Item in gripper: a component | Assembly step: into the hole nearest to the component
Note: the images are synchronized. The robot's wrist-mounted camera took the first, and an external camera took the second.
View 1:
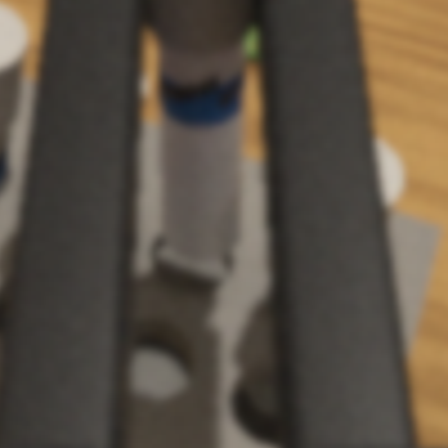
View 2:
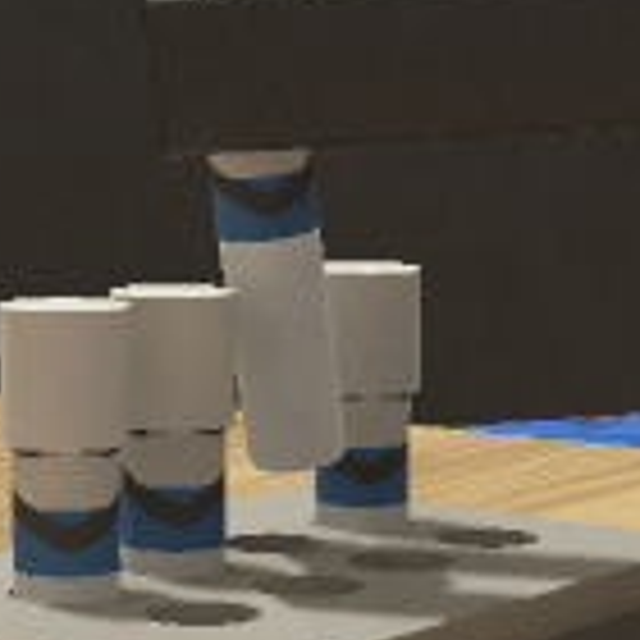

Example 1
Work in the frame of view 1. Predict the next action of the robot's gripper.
Tilt the component's upper end 9° to the right and 3° toward the viewer, pivoting on its bottom. Move the component 0.6 mm to the left and 2.9 mm away from the viewer. Then slide it straight in.
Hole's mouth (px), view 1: [192, 257]
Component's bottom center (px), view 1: [202, 234]
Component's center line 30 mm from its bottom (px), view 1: [201, 65]
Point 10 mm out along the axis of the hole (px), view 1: [202, 212]
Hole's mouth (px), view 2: [272, 543]
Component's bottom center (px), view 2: [298, 459]
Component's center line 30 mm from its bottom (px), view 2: [262, 182]
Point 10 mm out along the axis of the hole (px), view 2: [272, 451]
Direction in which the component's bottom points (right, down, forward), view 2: [0.11, 0.94, 0.31]
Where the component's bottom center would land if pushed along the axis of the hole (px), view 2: [298, 544]
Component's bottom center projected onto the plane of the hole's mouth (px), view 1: [192, 275]
